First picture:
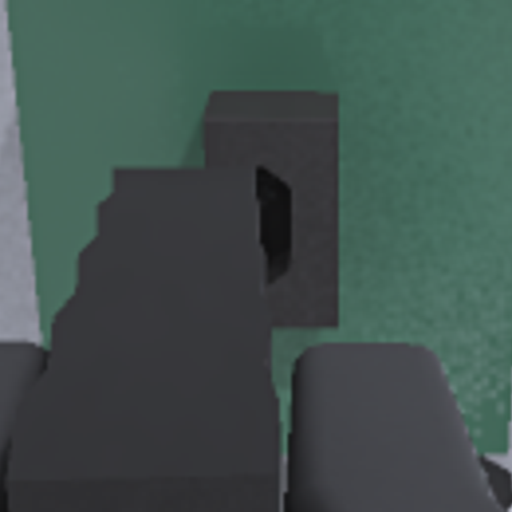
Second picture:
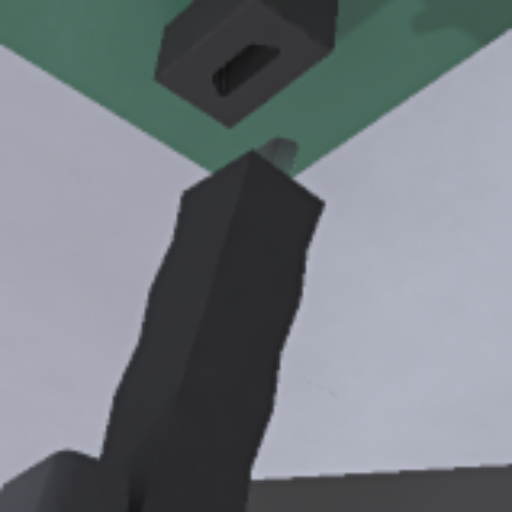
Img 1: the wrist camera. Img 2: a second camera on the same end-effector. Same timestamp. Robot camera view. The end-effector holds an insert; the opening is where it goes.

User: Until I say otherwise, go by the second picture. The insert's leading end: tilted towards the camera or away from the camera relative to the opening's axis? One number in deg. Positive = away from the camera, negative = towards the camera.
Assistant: -3
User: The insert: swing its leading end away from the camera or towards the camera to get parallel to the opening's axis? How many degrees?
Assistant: away, 3°
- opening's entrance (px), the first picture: (272, 228)
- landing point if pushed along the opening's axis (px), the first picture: (197, 204)
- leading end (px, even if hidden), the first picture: (189, 232)
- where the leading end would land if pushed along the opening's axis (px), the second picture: (273, 105)
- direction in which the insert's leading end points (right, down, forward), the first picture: [-0.08, -0.40, 0.91]
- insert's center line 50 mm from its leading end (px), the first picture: (172, 400)
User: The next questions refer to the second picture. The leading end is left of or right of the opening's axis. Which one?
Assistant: right
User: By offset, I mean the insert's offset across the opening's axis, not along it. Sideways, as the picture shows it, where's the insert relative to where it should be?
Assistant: Too far right
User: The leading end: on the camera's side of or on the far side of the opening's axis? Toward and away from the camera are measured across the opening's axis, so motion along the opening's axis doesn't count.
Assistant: far side
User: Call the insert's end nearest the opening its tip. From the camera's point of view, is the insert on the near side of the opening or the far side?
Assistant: The far side.
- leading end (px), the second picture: (267, 151)
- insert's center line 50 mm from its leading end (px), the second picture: (173, 470)
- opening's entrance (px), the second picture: (241, 67)
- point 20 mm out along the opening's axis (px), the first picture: (263, 298)
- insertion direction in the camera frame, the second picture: [0.02, -0.84, 0.55]
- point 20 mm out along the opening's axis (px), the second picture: (224, 177)
